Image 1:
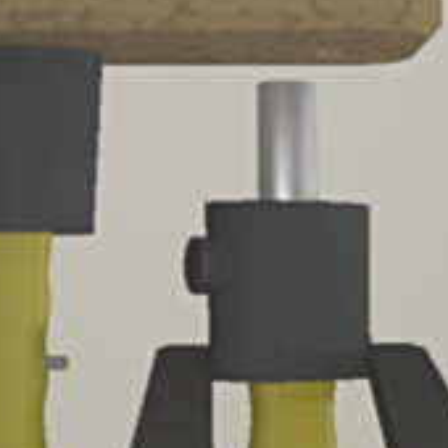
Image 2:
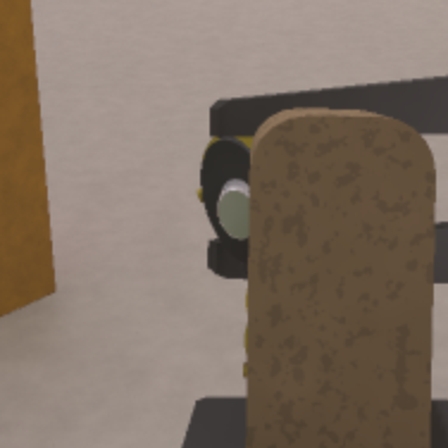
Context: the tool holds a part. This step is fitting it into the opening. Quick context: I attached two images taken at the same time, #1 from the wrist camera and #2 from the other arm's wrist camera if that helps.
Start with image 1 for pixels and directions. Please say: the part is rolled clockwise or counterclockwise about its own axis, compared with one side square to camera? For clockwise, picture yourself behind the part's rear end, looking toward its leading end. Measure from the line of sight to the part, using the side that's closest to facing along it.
Clockwise

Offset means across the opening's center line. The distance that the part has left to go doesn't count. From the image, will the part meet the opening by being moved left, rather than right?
No

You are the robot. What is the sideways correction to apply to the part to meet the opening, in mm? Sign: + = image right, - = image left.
+7 mm

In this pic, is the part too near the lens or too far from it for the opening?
Too far

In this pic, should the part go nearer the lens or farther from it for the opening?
Nearer

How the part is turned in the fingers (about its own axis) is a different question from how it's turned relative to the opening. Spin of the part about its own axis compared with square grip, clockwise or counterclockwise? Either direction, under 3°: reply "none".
Clockwise

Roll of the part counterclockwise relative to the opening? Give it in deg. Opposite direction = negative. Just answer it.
-19

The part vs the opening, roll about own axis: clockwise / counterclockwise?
Clockwise

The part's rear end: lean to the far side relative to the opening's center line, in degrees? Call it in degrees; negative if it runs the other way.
0

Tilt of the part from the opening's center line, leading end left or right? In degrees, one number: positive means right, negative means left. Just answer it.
0
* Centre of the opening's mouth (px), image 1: (355, 54)
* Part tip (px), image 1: (286, 84)
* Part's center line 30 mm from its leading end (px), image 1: (291, 362)
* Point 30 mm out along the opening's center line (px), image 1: (365, 351)
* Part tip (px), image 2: (237, 214)
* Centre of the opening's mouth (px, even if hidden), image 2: (304, 167)
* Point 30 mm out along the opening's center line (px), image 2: (294, 151)
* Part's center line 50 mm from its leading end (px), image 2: (241, 178)
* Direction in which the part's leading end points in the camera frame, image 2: [0.00, 0.05, -1.00]
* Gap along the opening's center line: 1 mm
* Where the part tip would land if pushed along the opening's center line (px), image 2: (237, 215)
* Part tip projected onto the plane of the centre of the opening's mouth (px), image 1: (286, 71)

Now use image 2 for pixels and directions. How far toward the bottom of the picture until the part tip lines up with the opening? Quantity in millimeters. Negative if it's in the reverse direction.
-6

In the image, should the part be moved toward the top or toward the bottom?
Top
